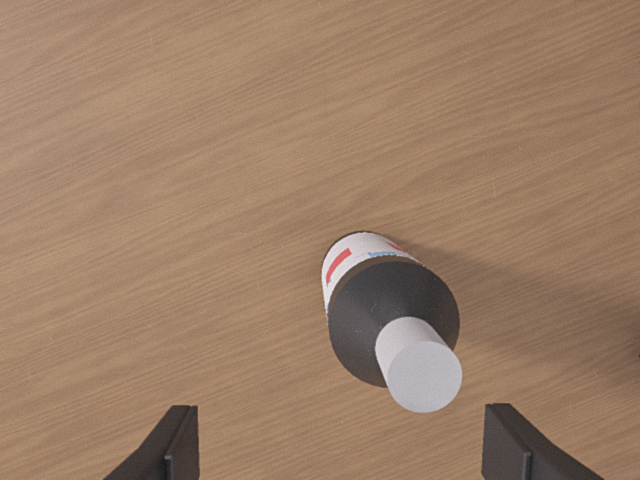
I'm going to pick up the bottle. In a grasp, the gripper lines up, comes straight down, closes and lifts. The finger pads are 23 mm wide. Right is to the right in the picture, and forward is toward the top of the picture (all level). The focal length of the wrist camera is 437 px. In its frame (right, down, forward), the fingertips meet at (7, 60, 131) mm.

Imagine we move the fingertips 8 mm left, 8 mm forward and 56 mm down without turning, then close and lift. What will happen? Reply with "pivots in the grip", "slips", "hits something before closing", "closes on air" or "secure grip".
hits something before closing
